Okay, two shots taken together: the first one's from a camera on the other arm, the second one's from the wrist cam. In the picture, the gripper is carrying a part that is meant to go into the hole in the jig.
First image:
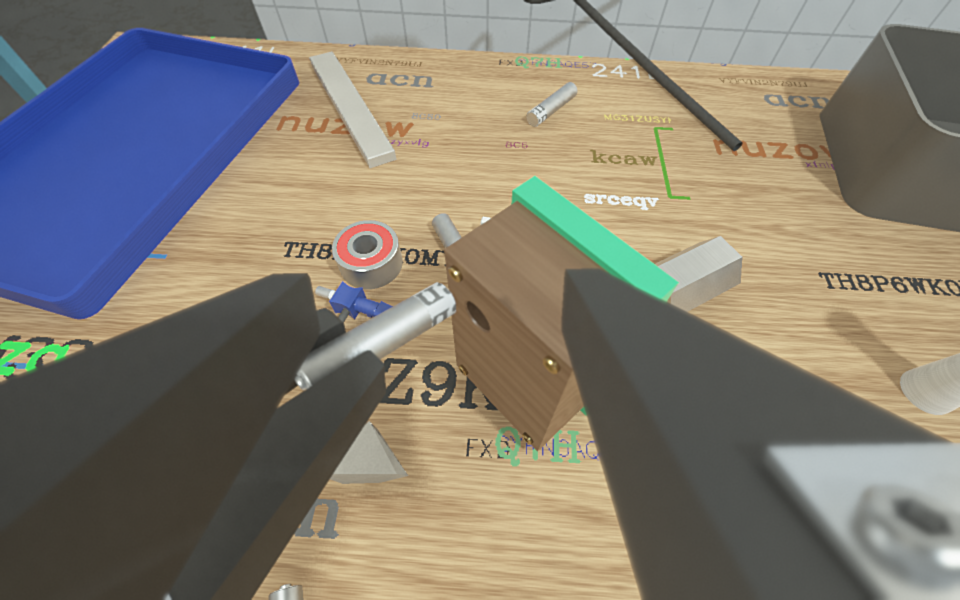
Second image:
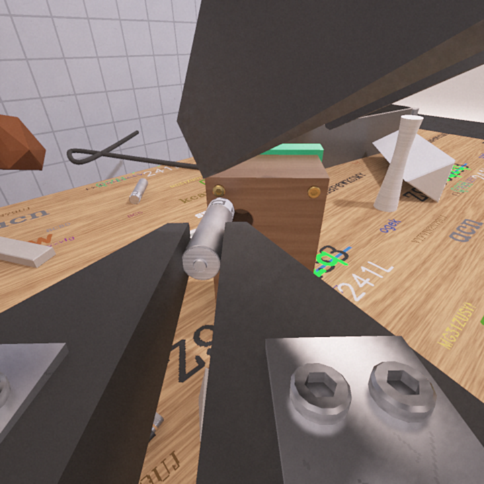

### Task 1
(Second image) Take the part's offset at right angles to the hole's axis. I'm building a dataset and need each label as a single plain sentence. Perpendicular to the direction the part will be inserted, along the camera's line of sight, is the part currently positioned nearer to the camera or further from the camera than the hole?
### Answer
It is positioned nearer to the camera.

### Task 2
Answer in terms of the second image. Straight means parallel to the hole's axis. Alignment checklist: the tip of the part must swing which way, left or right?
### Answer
left

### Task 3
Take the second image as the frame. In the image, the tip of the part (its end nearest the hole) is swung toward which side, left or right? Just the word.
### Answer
right

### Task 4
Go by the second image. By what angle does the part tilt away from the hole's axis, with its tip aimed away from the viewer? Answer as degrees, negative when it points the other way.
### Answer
9
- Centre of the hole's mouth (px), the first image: (477,316)
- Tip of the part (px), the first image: (445,298)
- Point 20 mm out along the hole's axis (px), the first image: (425,356)
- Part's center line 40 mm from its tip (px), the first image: (318,372)
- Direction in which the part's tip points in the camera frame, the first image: [0.73, -0.46, 0.51]
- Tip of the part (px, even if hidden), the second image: (221,210)
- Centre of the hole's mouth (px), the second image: (240,221)
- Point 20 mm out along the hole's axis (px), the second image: (237,248)
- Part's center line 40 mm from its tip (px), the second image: (203,256)
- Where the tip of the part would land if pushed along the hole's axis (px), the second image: (222,203)
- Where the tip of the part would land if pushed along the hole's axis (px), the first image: (460,286)
